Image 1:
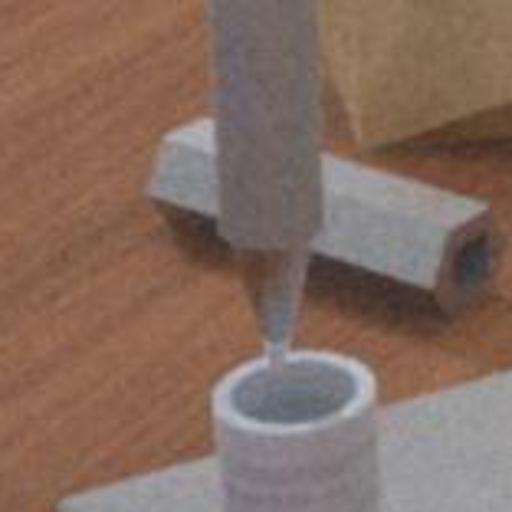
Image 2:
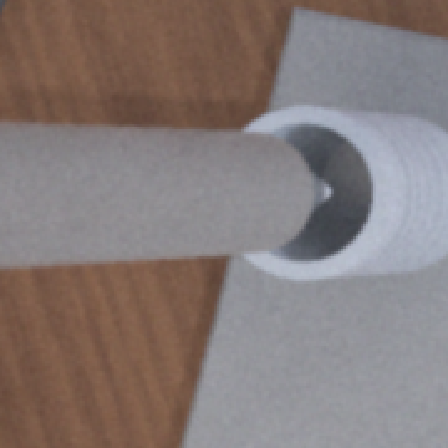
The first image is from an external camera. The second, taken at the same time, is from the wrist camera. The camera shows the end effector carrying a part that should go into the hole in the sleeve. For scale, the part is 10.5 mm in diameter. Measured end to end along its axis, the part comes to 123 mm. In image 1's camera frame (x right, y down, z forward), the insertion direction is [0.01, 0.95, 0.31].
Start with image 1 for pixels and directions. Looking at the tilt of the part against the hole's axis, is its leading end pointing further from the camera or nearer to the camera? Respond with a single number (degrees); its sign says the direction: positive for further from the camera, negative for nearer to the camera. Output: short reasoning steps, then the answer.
Leading end at (277, 370)
30 mm back along its center line: (266, 102)
If it were straight, that would be at (257, 99)
The difference has a component of 3.5 px nearer to the camera
At about 4.11 px/mm, that's 3.5 / 4.11 = 0.9 mm
Its tail end leans asin(0.9 / 30) = 2° that way, so its leading end points further from the camera
=> 2

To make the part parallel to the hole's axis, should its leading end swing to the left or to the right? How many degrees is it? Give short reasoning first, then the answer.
Leading end at (277, 370)
30 mm back along its center line: (266, 102)
If it were straight, that would be at (257, 99)
The difference has a component of 8.5 px to the right
At about 10.39 px/mm, that's 8.5 / 10.39 = 0.8 mm
Its tail end leans asin(0.8 / 30) = 2° that way, so its leading end points to the left
=> right, 2 degrees

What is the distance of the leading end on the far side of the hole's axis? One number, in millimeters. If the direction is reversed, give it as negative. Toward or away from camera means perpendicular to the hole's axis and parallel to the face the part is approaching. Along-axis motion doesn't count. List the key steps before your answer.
Image 1: leading end at (277, 370), hole at (294, 391)
Image 2: leading end at (325, 191), hole at (302, 193)
Let g be the gap along the axis, d the offset away from image 1's camera, and s the offset to the right in image 1
s ≈ -1.5 mm
In image 1 it looks 2.3 mm out along the axis: 0.87 g + 0.49 d = 2.3
In image 2 it looks -1.9 mm out along the axis: 0.32 g - 0.8 d + 0.51 s = -1.9
Solving: g = 1.5 mm, d = 2.0 mm
=> 2.0
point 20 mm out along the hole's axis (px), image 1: (281, 212)
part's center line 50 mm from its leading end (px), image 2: (76, 194)
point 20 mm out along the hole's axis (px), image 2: (222, 192)
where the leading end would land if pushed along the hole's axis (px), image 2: (330, 191)
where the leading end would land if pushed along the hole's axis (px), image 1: (278, 383)

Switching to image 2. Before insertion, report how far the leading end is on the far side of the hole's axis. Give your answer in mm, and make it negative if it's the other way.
-2.6

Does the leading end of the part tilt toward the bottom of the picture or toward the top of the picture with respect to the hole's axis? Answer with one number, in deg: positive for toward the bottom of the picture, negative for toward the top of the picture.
0
